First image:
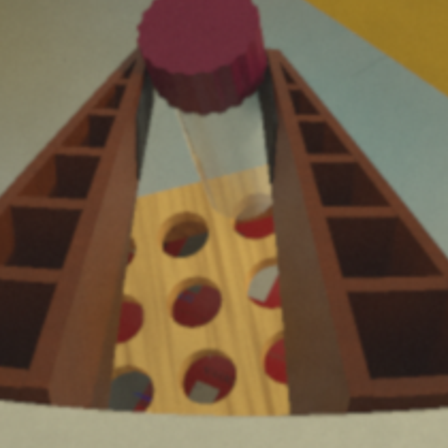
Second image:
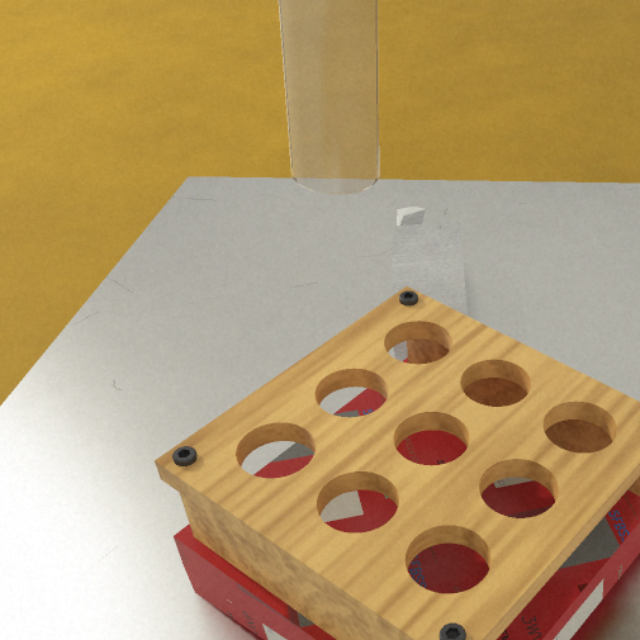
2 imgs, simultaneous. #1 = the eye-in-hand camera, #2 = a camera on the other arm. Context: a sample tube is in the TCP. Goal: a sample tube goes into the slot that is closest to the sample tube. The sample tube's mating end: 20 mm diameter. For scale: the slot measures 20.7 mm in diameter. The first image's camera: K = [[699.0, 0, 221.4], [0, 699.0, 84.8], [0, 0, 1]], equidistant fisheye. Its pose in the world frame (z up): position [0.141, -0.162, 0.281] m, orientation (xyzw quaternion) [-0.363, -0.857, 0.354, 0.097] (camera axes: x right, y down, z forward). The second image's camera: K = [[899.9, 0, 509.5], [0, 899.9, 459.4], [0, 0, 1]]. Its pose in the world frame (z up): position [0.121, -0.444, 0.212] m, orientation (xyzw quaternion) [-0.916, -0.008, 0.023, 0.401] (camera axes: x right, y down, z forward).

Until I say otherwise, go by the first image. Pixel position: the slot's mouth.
(273, 282)
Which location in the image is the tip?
(242, 188)
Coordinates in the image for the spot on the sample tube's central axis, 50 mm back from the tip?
(213, 82)
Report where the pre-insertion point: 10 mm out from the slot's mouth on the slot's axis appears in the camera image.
(269, 270)
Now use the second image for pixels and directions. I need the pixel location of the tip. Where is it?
(335, 177)
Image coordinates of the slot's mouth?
(351, 392)
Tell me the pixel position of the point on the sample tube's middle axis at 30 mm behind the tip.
(330, 40)
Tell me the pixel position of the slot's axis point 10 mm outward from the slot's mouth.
(349, 365)
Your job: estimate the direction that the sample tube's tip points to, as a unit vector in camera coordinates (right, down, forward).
[-0.09, 0.75, 0.65]
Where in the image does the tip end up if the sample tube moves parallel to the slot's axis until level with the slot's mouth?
(356, 389)
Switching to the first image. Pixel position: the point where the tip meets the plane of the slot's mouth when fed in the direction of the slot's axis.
(273, 286)
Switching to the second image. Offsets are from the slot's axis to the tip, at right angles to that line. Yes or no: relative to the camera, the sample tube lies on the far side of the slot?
Yes
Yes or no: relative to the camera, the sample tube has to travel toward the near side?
Yes
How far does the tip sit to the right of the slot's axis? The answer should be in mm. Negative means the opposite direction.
1.4
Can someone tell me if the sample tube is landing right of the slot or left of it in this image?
It's landing right of it.
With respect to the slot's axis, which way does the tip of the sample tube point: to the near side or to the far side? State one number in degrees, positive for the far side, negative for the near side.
-5
